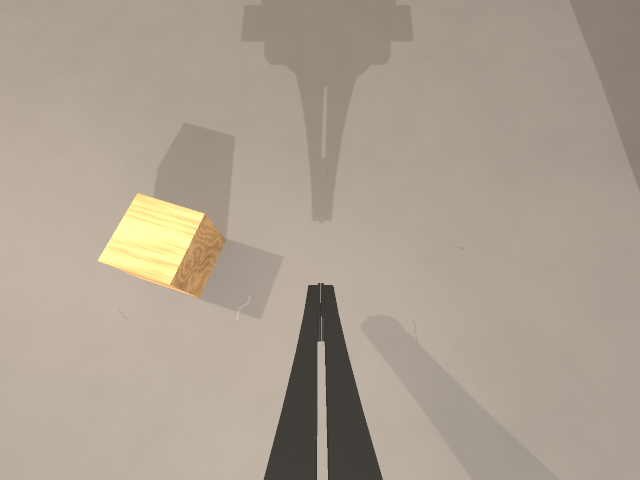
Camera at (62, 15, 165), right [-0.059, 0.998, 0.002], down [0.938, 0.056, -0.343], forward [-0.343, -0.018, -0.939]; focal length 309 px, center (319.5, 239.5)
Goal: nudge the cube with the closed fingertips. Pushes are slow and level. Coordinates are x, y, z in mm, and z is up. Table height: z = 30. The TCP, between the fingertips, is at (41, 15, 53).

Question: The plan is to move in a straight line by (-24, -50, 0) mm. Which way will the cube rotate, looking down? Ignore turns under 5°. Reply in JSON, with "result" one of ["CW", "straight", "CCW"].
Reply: {"result": "CCW"}

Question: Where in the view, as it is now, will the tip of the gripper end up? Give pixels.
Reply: (197, 224)

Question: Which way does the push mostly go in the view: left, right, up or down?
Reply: left

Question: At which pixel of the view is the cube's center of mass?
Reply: (170, 248)

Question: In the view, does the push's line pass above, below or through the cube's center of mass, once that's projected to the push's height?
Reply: Above it
